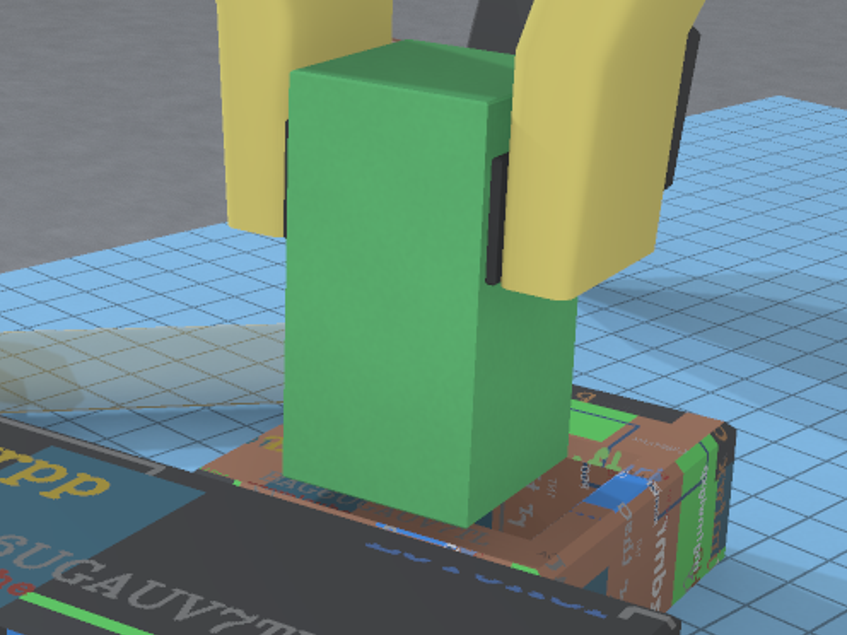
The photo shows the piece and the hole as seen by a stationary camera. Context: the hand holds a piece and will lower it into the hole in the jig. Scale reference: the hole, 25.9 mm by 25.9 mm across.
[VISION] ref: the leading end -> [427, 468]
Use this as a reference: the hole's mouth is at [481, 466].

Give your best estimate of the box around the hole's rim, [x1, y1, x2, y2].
[336, 411, 621, 529]
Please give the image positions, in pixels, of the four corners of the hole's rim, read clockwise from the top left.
[336, 475], [444, 411], [621, 457], [523, 529]
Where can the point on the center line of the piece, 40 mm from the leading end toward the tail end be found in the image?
[441, 144]
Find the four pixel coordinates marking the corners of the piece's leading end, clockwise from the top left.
[282, 477], [393, 413], [567, 458], [466, 530]
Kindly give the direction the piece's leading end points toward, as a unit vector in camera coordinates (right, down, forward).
[-0.04, 0.95, 0.31]
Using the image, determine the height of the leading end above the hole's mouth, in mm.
2.2 mm
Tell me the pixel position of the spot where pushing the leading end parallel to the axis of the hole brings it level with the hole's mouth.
[426, 485]
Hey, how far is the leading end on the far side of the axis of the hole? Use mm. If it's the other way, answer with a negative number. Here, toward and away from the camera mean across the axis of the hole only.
-6.5
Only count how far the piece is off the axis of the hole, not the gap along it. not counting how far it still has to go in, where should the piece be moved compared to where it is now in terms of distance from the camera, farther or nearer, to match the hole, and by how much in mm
farther, 6.5 mm
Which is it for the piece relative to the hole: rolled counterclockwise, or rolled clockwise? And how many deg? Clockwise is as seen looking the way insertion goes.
0 deg
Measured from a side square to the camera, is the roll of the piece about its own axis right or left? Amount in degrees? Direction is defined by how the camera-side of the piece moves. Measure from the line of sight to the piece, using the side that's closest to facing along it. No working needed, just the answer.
Left, 30 deg
